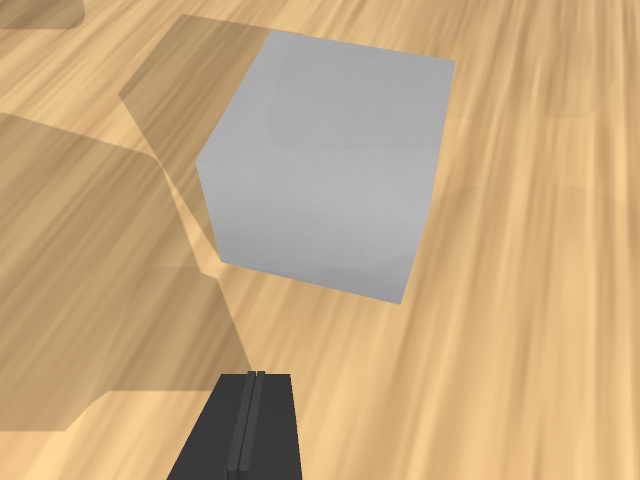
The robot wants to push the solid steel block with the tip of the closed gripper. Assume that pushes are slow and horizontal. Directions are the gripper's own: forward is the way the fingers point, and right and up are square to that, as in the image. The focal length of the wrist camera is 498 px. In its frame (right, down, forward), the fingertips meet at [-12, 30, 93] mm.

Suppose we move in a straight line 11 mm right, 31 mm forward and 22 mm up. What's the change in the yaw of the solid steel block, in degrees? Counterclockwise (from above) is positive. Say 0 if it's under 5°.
0

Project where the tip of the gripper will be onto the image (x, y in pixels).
[315, 235]

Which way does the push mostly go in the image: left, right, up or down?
up

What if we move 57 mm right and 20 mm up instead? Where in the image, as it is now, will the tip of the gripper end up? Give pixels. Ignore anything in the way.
[582, 304]

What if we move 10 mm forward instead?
[262, 370]

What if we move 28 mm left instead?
[103, 400]
